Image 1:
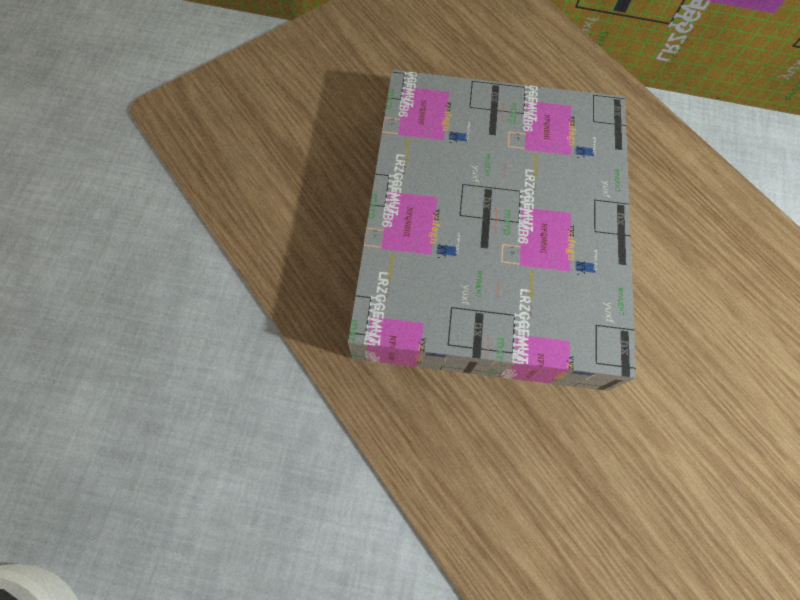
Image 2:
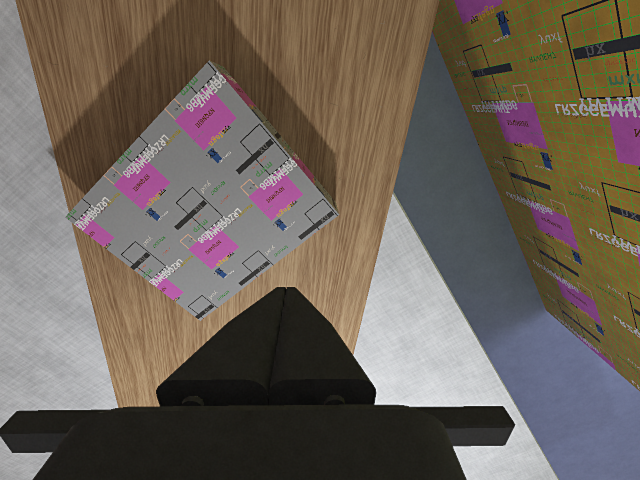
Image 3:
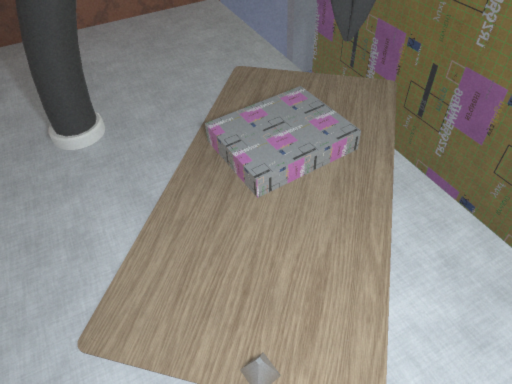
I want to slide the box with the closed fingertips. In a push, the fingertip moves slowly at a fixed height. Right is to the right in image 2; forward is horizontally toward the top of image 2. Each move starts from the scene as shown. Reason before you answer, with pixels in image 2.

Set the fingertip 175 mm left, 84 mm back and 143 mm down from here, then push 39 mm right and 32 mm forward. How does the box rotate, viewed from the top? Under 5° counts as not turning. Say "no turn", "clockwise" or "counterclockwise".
Center of mass: [210, 209]
Path: [130, 279] to [161, 251]
Looking along the push, its line passes 1 mm left of the center of mass.
That leaves almost no lever to turn it.
Answer: no turn

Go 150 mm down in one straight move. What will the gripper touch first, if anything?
Path of the gripper's tip: [286, 290] to [298, 197]
Height above the table: 175 mm to 25 mm
After 138 mm, a finger hits the box at [297, 199].
Answer: The box

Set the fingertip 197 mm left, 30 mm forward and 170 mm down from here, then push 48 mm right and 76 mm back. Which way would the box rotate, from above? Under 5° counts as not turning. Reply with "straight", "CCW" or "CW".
Center of mass: [210, 209]
Path: [88, 162] to [159, 235]
Looking along the push, its line passes 71 mm right of the center of mass.
Pushing on the right turns it counterclockwise.
Answer: CCW
